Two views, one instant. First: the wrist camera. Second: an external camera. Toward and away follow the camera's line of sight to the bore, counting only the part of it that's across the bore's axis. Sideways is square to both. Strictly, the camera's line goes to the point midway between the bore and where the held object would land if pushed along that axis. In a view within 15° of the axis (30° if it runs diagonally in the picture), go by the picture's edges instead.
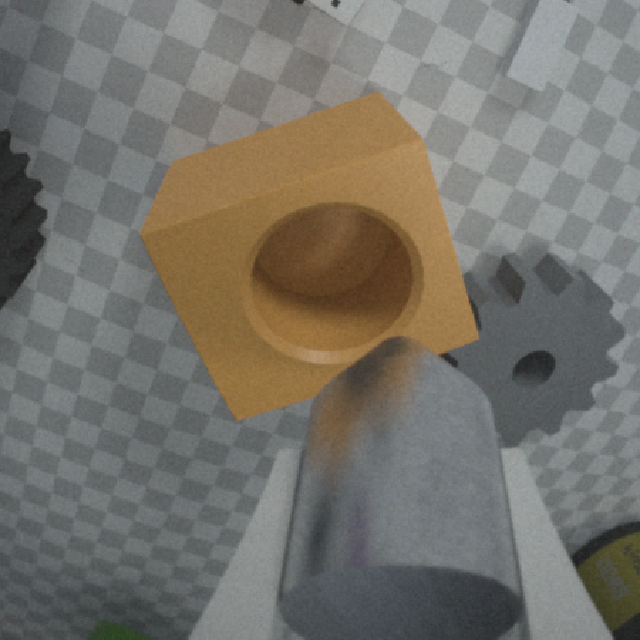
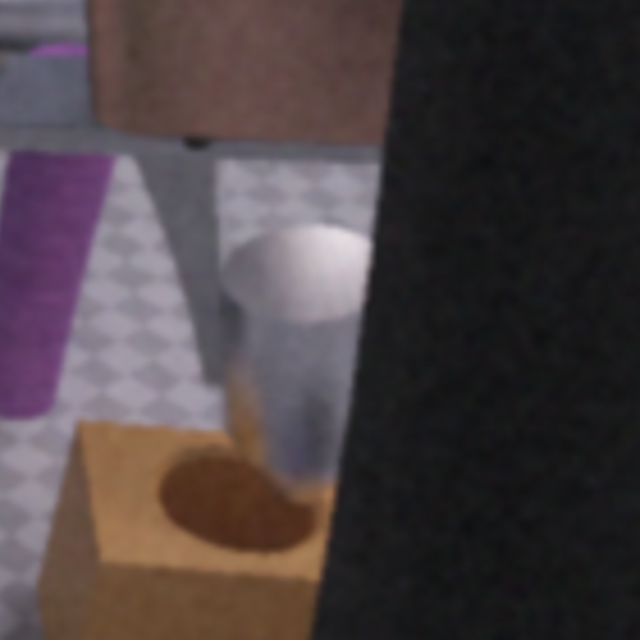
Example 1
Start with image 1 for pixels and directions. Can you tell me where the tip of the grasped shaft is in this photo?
(401, 356)
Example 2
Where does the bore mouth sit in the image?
(333, 288)
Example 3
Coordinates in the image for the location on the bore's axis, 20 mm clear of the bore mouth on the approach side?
(347, 345)
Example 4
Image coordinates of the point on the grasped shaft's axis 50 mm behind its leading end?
(400, 602)
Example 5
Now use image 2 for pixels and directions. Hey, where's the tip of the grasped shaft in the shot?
(300, 487)
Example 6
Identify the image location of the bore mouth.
(238, 498)
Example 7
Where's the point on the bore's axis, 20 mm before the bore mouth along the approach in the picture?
(261, 419)
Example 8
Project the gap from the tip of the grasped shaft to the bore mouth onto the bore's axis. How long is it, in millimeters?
12.6 mm
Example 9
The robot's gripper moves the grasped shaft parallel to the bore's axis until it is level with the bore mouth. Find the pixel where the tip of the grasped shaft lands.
(284, 536)
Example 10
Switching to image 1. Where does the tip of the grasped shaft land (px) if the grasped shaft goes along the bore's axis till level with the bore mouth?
(387, 321)
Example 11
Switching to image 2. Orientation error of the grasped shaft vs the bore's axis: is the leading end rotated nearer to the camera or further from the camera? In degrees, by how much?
further, 6°
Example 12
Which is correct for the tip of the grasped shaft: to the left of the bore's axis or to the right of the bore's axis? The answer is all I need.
right
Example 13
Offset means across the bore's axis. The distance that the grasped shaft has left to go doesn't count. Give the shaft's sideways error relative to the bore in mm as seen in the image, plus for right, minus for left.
+10.8 mm
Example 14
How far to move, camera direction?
8.3 mm away from the camera.
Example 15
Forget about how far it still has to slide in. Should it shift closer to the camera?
No
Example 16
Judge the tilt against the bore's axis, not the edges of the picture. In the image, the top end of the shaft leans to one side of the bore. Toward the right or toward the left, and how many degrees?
Toward the left, 12°
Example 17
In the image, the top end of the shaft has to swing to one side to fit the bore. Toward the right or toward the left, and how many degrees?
Toward the right, 12°
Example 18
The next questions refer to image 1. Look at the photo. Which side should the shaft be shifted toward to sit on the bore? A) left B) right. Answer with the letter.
A
